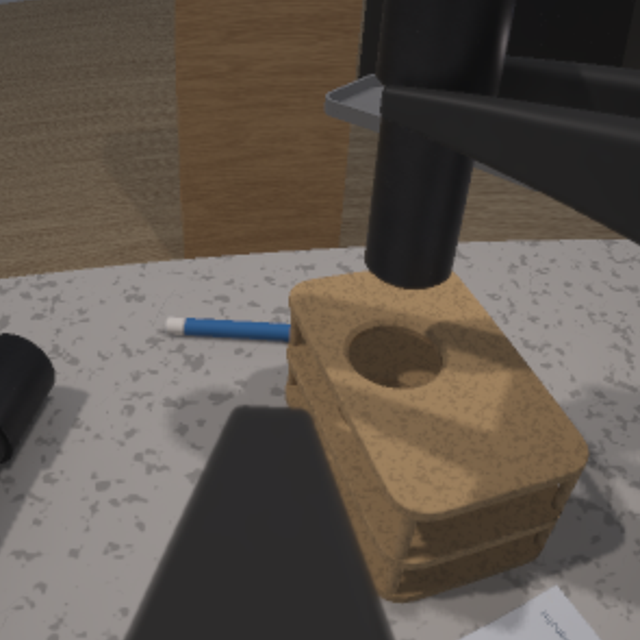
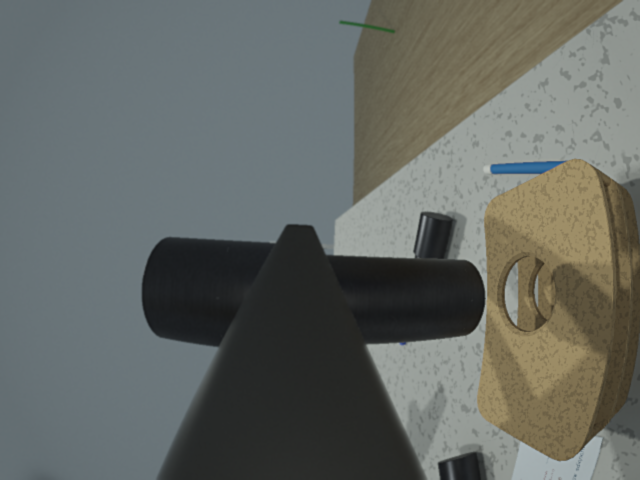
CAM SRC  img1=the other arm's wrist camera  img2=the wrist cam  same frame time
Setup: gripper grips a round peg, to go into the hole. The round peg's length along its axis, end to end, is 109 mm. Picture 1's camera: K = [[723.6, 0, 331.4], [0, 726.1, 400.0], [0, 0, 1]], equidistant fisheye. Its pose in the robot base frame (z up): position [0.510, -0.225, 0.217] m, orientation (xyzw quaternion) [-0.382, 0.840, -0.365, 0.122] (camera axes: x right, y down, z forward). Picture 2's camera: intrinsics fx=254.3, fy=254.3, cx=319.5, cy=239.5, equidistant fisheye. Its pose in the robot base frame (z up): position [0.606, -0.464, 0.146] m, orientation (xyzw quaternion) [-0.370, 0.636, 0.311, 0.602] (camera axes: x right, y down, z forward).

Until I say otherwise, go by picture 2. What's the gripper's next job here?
It's lined up and straight, so guide it straight in.
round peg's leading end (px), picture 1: [407, 267]
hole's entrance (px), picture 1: [396, 351]
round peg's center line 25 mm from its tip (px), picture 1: [418, 202]
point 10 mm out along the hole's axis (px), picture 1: [399, 330]
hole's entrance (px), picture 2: [524, 294]
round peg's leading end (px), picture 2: [464, 297]
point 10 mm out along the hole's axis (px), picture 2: [510, 295]
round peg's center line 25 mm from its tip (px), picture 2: [408, 300]
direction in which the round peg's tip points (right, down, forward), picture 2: [1.00, 0.05, 0.08]
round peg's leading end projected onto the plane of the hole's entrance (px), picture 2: [522, 292]
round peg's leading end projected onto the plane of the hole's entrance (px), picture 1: [393, 350]
